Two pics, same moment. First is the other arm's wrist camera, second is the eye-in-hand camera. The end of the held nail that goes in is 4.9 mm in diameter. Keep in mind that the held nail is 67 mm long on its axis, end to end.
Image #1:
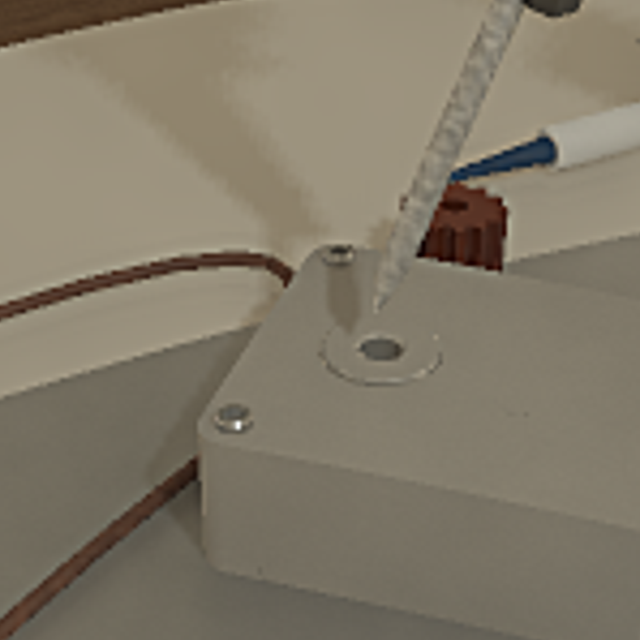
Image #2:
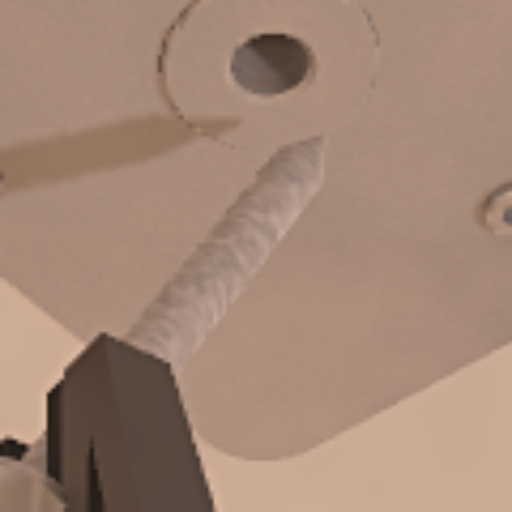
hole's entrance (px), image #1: x=381, y=346
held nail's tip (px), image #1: x=374, y=311
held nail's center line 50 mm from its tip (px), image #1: x=502, y=19
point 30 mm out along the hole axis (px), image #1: x=388, y=184
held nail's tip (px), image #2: x=321, y=139
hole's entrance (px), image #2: x=270, y=69
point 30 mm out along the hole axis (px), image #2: x=290, y=305
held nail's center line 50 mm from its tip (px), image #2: x=104, y=413
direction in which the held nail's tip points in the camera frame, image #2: [0.42, -0.50, 0.76]
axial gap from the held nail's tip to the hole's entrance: 0.0091 m
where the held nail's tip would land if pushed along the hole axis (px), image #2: x=314, y=72
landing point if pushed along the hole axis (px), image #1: x=373, y=359

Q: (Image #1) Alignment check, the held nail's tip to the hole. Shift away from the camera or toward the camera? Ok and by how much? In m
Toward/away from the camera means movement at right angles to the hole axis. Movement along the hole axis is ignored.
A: away, 0.0038 m

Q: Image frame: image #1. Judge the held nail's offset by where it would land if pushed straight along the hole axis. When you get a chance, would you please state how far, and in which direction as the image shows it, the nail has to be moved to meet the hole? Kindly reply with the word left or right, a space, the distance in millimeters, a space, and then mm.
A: right 1.2 mm

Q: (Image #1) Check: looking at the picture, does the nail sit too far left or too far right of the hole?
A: Too far left

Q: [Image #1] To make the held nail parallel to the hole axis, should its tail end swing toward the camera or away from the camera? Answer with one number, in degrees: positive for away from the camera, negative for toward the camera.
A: -20
